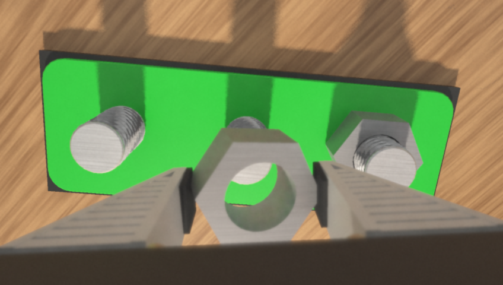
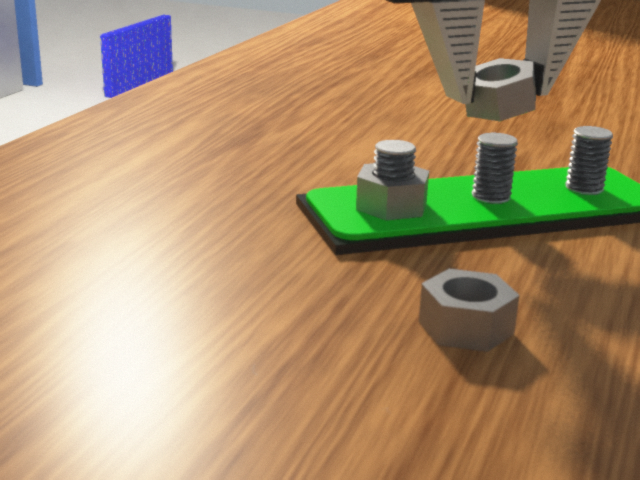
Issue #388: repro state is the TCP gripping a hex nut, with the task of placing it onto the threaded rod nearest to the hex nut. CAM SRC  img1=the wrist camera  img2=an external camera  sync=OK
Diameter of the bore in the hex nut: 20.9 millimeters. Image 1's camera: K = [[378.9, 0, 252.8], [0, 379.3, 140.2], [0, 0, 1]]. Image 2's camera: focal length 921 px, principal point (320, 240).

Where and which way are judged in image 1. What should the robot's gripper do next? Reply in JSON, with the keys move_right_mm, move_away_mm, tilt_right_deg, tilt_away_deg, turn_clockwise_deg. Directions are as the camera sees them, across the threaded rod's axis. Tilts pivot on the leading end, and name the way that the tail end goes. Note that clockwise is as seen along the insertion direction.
{"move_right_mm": -0.1, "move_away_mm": 0.2, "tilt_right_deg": -14, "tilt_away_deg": 1, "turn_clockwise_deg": 0}
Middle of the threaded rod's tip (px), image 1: (246, 160)
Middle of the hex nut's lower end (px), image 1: (246, 176)
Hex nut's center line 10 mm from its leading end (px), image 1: (254, 188)
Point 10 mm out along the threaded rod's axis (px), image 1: (246, 170)
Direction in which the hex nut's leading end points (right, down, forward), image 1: [-0.26, -0.26, 0.93]
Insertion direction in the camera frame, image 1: [-0.02, -0.28, 0.96]
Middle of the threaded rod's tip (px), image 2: (497, 138)
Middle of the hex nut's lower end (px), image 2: (501, 105)
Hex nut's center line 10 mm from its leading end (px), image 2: (499, 86)
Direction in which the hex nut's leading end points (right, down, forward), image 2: [0.20, 0.85, 0.49]
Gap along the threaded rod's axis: 16.5 mm
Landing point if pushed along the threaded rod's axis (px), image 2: (497, 138)
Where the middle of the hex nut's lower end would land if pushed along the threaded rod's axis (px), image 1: (246, 159)
